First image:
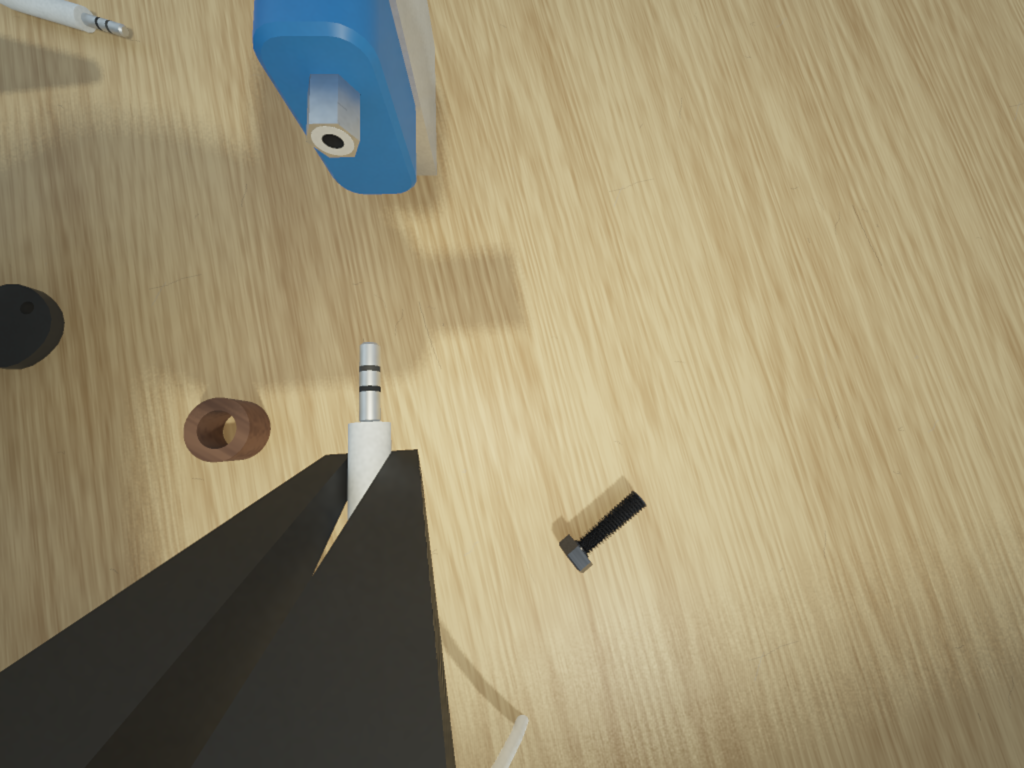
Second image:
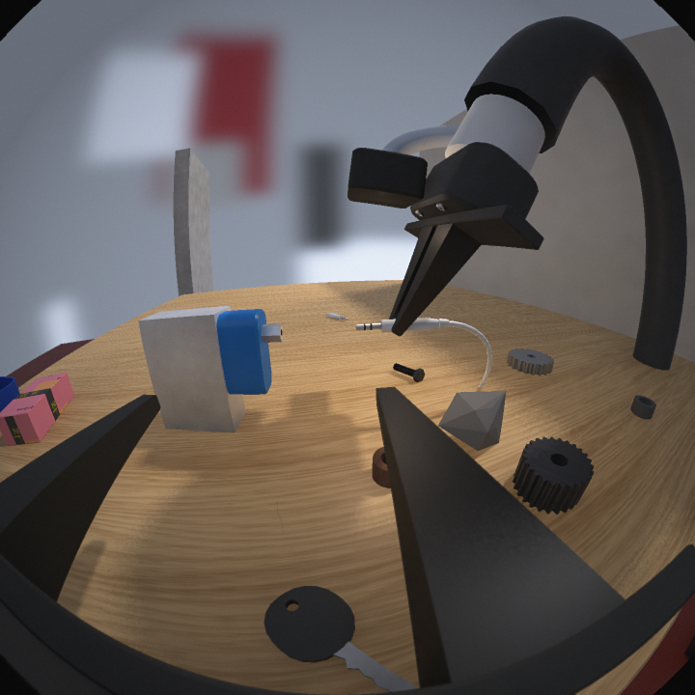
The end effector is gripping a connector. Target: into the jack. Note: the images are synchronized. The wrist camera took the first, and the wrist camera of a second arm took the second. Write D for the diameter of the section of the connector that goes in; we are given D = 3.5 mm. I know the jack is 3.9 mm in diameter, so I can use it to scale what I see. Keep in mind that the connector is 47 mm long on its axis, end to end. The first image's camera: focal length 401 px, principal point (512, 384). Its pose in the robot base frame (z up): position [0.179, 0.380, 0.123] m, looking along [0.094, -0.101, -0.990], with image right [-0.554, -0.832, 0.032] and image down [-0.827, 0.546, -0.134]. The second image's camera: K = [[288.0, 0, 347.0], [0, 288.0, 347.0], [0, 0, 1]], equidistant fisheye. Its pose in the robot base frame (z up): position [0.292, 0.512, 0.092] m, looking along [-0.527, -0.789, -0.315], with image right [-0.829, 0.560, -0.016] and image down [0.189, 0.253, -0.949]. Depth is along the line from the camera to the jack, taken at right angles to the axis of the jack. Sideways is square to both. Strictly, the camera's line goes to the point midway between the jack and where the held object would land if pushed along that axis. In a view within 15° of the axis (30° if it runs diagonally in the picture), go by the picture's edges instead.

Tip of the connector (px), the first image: (369, 343)
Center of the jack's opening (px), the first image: (333, 141)
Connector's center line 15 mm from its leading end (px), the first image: (369, 429)
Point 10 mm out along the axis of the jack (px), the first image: (332, 190)
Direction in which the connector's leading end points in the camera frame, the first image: [-0.06, -0.99, 0.16]
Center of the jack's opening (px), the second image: (281, 332)
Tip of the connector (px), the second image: (355, 327)
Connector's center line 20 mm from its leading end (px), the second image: (392, 325)
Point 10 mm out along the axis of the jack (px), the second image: (300, 332)
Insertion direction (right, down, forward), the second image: [-1.00, 0.03, -0.04]
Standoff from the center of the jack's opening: 38.9 mm
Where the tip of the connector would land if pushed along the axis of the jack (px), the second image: (283, 329)
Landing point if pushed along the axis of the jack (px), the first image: (371, 142)

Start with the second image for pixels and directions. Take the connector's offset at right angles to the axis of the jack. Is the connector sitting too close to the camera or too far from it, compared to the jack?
Too far

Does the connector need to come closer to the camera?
Yes.

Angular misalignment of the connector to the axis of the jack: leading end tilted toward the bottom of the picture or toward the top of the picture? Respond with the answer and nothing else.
Down

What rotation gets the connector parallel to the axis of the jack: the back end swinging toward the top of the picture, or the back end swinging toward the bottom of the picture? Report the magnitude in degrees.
2 degrees down
